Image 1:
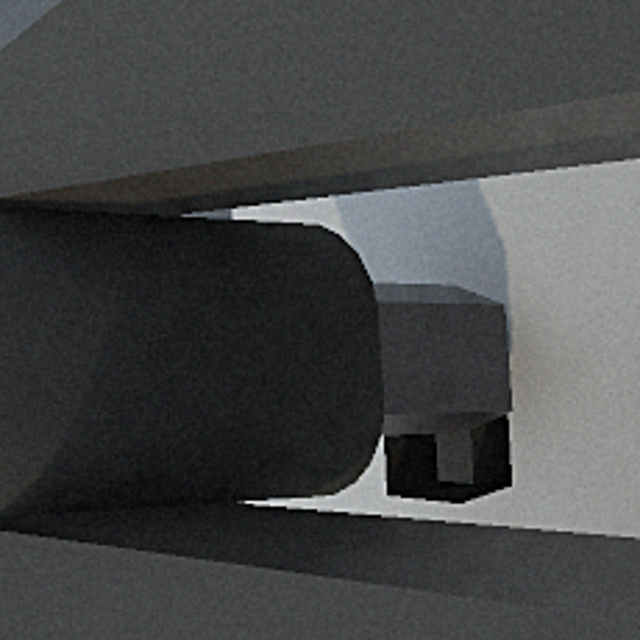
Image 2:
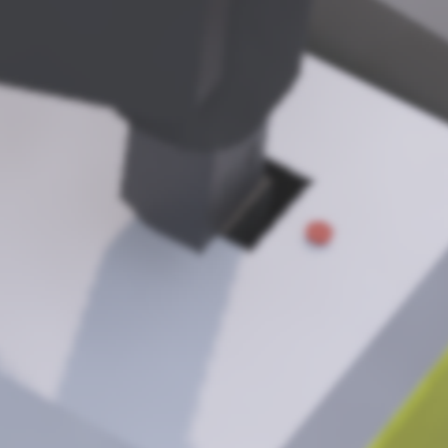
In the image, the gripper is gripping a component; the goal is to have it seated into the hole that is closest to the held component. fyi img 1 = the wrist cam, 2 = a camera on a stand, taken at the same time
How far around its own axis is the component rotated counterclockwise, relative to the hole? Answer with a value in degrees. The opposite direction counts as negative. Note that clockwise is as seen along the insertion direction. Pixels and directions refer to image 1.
+2

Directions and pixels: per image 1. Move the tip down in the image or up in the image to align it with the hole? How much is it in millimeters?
3.7 mm down

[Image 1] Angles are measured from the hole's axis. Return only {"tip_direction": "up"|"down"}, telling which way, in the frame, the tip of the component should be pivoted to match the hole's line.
{"tip_direction": "up"}

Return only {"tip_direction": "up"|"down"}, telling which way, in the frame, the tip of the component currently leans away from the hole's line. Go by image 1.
{"tip_direction": "down"}

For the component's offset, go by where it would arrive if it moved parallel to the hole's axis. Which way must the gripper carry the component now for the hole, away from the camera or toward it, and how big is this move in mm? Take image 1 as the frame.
Away from the camera, 2.2 mm.

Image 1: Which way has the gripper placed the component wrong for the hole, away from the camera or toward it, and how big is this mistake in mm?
Toward the camera, 2.2 mm.

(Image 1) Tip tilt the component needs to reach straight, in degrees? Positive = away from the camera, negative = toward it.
+2°

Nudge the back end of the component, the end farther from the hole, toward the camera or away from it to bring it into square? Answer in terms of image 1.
Toward the camera

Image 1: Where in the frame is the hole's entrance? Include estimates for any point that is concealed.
(443, 425)

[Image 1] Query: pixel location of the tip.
(451, 358)

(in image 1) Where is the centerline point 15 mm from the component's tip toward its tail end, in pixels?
(253, 358)

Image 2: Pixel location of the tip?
(184, 197)

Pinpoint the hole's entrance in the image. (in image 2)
(235, 192)

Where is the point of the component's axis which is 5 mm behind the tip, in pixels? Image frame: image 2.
(191, 148)

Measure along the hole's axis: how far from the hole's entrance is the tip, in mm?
1.6 mm

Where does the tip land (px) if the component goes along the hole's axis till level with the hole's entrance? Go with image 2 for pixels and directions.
(183, 213)

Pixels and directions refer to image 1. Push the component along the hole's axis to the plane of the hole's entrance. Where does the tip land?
(469, 357)
